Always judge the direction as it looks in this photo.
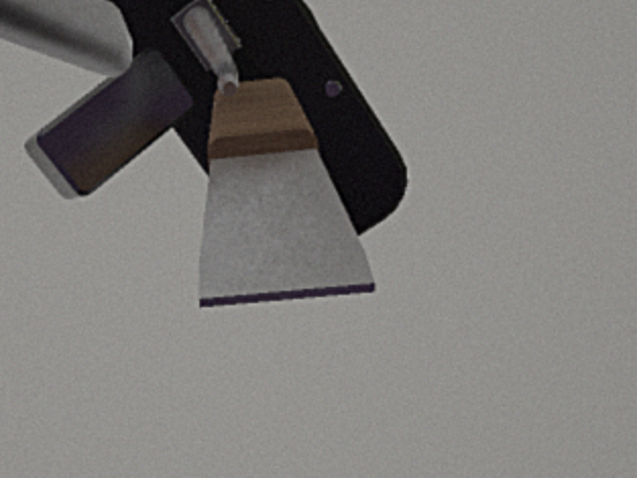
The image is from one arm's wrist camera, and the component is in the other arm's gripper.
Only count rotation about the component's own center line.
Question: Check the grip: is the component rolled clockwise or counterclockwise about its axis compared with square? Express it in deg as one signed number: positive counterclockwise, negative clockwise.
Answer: -29
